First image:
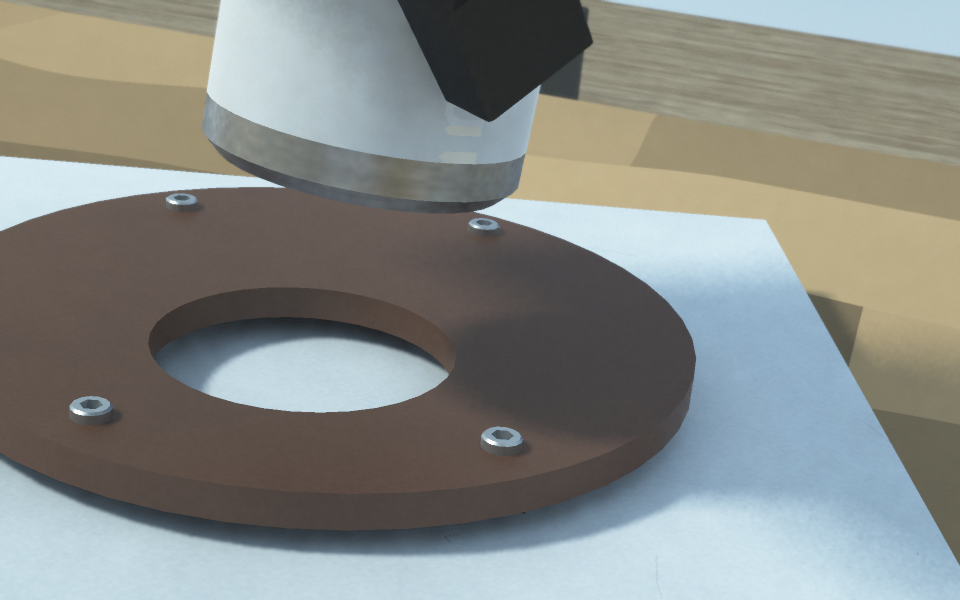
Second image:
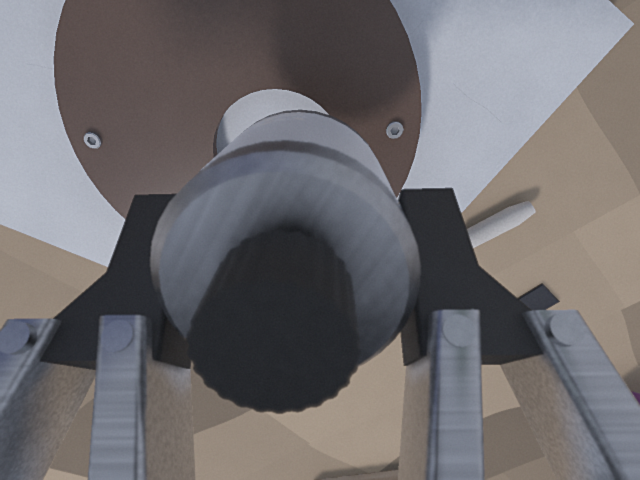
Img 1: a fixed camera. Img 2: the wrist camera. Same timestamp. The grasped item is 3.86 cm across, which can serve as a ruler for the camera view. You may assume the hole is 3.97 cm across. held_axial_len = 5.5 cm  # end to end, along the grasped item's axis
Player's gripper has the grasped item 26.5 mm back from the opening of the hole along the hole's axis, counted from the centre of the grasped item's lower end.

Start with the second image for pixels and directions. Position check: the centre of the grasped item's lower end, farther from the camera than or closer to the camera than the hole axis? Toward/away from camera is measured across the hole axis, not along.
closer
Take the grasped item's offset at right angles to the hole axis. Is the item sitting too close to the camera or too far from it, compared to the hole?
Too close
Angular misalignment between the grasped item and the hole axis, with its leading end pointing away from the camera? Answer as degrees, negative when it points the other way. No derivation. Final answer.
7
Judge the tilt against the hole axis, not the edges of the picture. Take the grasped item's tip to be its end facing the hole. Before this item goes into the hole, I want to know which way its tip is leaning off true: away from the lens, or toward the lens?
Away from the lens
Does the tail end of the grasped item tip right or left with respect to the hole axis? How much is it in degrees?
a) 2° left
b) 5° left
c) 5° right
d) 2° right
a
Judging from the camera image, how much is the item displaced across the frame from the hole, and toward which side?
7.8 mm toward the right
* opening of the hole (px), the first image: [303, 344]
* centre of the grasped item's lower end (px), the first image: [359, 168]
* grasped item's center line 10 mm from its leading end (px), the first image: [373, 87]
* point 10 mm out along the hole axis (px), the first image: [308, 273]
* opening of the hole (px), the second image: [278, 157]
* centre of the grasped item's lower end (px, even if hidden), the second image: [302, 192]
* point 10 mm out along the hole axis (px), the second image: [275, 171]
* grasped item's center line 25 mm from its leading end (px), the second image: [294, 236]
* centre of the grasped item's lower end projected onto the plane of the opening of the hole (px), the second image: [305, 152]
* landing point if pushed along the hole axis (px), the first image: [344, 368]
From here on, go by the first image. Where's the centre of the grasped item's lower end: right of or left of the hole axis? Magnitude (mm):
5.4 mm right
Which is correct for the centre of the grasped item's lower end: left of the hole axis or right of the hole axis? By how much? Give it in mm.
5.4 mm right
